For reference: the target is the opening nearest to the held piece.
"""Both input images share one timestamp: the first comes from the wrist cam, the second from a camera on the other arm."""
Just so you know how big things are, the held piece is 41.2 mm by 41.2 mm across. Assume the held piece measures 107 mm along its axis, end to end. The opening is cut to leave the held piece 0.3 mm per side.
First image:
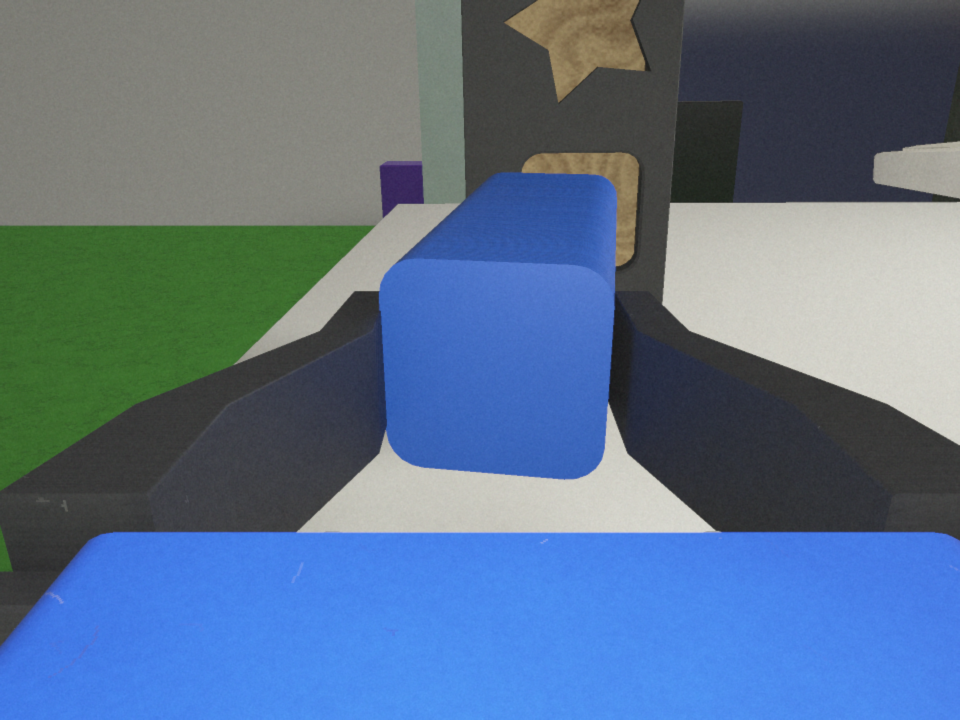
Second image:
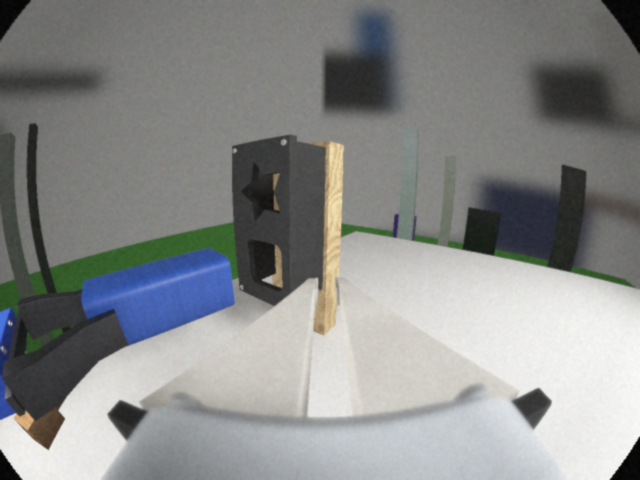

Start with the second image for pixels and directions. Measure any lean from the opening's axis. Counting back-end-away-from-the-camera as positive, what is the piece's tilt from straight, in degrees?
5 degrees

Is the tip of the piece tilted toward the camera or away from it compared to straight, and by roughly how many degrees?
Toward the camera, 5°

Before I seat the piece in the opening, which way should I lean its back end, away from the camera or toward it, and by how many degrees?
Toward the camera, by 5 degrees.

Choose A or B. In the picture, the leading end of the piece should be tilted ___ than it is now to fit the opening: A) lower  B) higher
B

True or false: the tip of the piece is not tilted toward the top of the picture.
True

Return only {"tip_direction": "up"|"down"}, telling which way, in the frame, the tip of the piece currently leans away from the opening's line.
{"tip_direction": "down"}

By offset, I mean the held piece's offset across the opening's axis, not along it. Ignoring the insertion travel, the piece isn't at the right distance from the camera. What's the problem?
It's too far from the camera.

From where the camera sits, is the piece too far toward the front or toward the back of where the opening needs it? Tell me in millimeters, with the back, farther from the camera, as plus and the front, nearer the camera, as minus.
+12 mm

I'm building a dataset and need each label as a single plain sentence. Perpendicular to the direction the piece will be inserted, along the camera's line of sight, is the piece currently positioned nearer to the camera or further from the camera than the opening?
It is positioned further from the camera.

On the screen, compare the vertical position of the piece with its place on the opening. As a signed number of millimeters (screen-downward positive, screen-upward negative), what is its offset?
-4 mm

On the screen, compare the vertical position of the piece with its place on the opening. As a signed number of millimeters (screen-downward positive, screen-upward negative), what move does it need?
+4 mm

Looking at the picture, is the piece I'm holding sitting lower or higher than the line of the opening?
higher
